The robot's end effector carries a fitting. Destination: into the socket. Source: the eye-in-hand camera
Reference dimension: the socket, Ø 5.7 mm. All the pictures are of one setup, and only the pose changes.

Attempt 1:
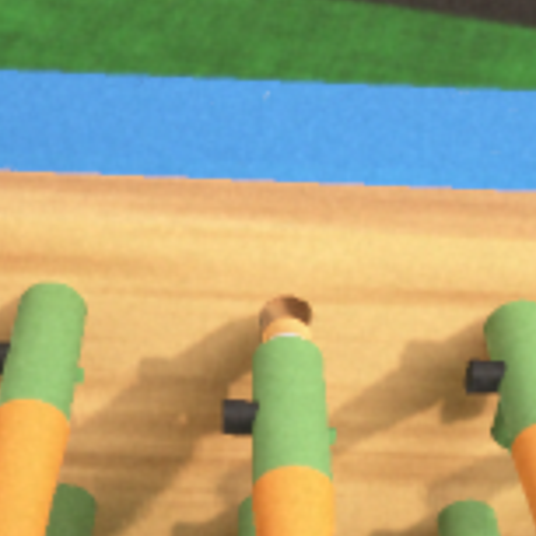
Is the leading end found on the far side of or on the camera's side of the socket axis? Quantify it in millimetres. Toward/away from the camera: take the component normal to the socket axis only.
0.0 mm
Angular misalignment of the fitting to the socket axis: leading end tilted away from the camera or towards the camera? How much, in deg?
0.0°
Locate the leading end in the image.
x=286, y=331
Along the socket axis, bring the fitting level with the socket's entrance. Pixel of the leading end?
x=285, y=316
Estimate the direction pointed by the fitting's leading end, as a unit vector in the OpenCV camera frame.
[0.02, -0.64, 0.77]

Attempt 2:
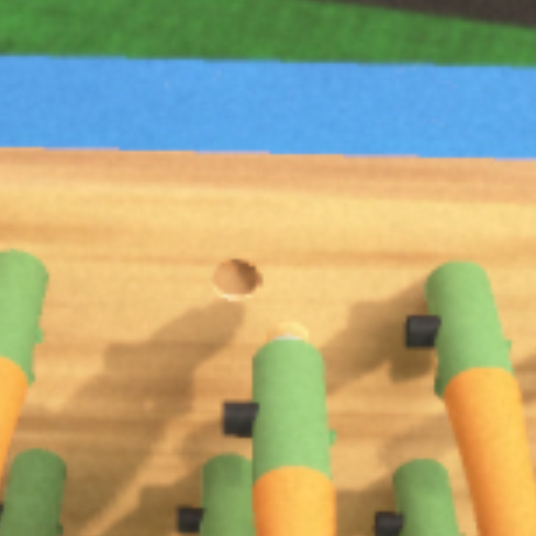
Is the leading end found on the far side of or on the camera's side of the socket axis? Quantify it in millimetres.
Camera's side, 0.9 mm
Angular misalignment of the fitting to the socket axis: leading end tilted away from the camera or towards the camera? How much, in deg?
0.0°
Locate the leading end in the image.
x=286, y=333
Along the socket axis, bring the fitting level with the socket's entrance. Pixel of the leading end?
x=283, y=273
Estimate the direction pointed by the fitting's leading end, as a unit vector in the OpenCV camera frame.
[0.02, -0.63, 0.77]

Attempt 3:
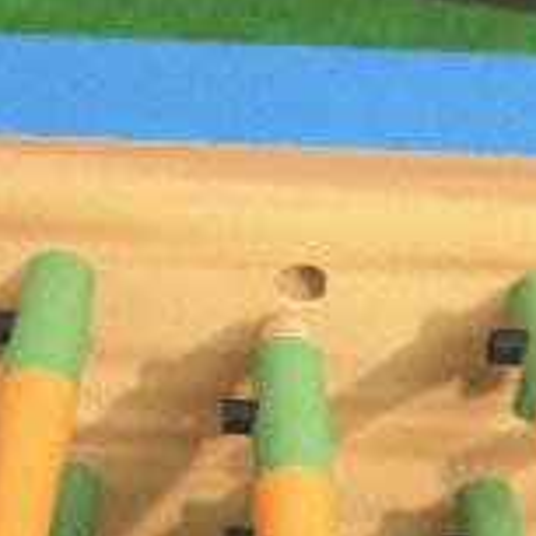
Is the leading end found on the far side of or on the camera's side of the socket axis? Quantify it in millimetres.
Far side, 5.2 mm
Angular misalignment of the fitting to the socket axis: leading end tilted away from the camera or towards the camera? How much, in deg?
0.0°
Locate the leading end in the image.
x=286, y=330
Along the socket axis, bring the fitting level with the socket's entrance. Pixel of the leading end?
x=286, y=321
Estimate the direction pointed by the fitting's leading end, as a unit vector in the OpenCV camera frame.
[0.02, -0.64, 0.76]

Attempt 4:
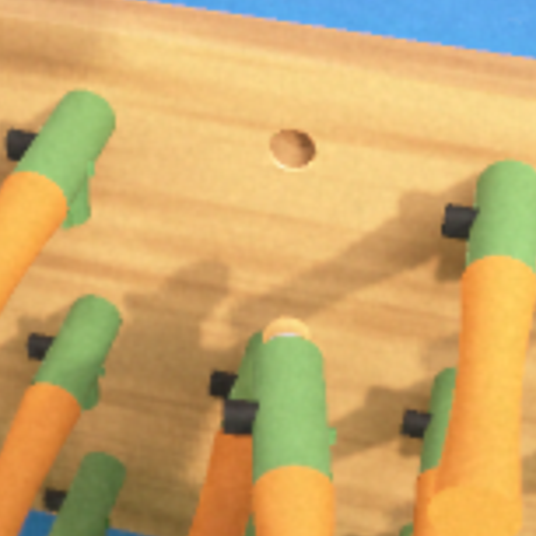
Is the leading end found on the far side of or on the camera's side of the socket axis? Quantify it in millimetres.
Far side, 7.1 mm
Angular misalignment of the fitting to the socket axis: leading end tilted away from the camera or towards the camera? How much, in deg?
Away, 3.8°
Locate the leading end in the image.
x=286, y=331
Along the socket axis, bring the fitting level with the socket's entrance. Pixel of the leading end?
x=323, y=209
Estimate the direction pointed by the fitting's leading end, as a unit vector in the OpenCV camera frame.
[0.02, -0.64, 0.77]

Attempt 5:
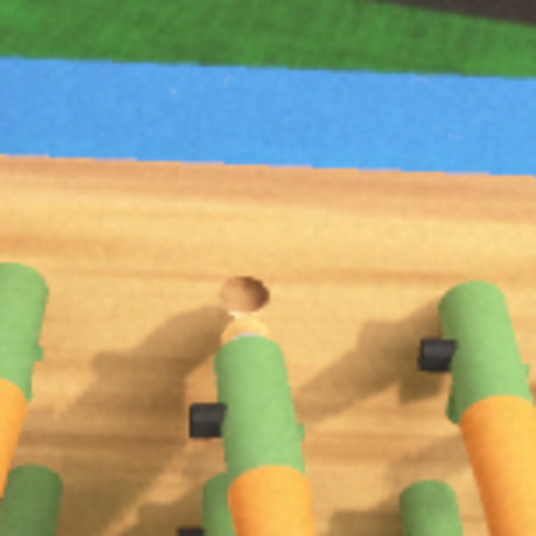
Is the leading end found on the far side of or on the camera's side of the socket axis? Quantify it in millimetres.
0.0 mm
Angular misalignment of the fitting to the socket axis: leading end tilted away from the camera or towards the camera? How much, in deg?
Towards, 0.2°
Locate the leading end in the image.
x=244, y=331
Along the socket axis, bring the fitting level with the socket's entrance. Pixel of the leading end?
x=244, y=297
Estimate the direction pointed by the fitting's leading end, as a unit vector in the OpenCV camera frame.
[-0.08, -0.64, 0.76]
